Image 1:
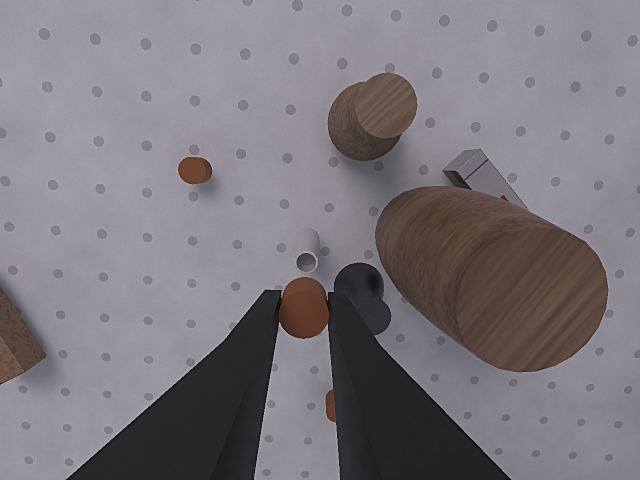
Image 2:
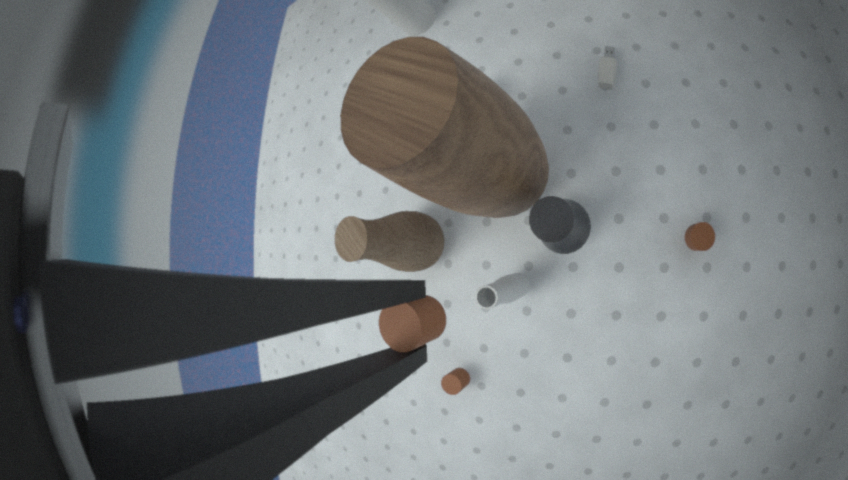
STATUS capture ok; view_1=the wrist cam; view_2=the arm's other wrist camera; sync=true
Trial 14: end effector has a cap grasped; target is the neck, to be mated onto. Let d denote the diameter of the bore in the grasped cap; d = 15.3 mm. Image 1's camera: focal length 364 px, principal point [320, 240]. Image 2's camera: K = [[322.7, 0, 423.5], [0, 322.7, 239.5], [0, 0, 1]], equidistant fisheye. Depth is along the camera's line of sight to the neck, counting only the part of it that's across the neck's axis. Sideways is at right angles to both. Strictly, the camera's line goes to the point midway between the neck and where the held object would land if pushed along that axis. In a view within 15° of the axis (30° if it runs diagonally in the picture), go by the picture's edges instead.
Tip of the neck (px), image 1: [306, 262]
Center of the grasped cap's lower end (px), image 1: [304, 298]
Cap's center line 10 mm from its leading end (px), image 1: [304, 307]
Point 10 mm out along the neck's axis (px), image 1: [306, 267]
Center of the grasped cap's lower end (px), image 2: [426, 317]
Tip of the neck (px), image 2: [486, 297]
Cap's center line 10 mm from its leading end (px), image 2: [412, 322]
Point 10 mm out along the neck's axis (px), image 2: [479, 299]
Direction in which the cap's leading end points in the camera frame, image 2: [0.53, 0.03, 0.84]
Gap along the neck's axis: 63.0 mm
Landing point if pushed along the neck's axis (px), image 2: [483, 297]
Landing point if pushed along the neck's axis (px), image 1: [306, 260]

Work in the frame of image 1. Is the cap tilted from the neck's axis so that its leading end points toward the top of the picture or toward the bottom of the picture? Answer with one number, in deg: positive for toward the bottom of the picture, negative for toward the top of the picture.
1

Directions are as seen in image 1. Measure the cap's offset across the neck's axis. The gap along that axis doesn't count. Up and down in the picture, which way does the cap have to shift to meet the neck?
Down

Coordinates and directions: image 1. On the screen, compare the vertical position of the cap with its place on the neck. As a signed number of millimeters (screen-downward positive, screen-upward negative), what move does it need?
+1.4 mm

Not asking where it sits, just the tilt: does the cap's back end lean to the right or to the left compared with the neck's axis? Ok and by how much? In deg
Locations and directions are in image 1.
0 degrees

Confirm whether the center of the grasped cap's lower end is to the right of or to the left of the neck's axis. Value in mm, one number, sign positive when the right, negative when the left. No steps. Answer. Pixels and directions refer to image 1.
0.0

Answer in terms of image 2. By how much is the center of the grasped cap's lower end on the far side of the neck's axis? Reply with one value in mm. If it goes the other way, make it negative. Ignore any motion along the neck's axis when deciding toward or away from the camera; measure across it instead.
1.4
